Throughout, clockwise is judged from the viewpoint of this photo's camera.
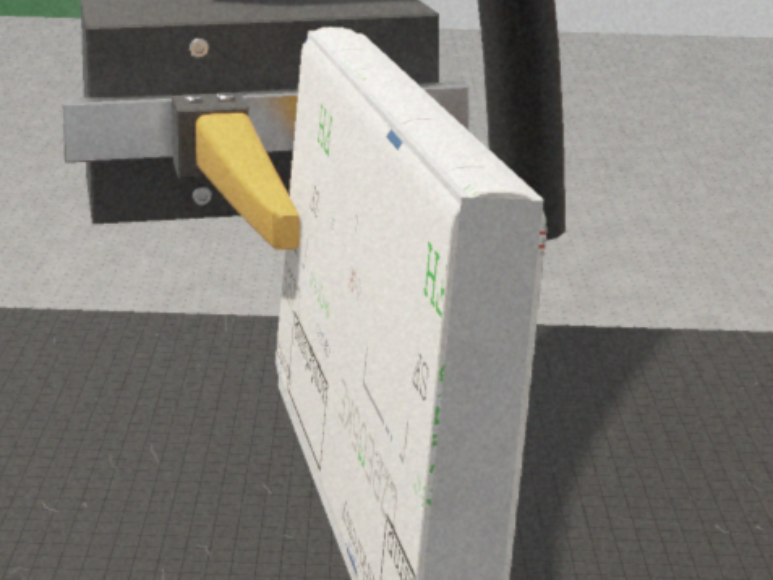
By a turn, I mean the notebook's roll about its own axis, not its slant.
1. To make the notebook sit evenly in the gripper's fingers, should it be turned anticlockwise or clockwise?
anticlockwise
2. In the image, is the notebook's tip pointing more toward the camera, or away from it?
toward
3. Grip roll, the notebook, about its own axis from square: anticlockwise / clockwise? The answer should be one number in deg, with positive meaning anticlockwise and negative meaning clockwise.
-5
